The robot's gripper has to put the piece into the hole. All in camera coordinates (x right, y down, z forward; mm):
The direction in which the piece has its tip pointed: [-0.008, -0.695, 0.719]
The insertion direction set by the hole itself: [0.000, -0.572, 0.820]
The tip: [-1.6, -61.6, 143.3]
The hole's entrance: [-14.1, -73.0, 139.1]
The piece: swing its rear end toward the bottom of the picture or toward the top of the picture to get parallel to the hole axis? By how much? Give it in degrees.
Up, 9.1 degrees
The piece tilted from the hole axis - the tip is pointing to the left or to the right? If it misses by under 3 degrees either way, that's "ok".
ok
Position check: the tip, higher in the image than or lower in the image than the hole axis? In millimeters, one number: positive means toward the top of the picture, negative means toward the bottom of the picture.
-11.8
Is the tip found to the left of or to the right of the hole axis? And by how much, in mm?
Right, 12.5 mm
